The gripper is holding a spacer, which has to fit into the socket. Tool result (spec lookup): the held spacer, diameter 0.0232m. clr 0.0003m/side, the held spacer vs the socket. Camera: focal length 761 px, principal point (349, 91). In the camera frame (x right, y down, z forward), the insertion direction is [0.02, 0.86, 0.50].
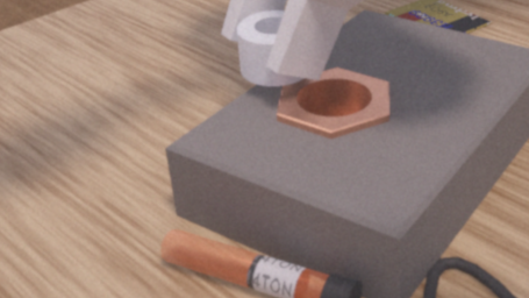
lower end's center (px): (276, 67)
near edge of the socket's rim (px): (336, 116)
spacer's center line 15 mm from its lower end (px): (273, 26)
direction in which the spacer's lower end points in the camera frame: [0.01, 0.85, 0.52]
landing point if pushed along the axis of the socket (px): (277, 77)
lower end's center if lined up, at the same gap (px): (334, 87)
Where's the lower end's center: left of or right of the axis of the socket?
left
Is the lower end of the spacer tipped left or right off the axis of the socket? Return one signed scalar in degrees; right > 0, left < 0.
-1
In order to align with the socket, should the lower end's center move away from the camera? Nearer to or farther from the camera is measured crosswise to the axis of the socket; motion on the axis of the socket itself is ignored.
no
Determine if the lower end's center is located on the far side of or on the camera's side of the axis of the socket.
far side
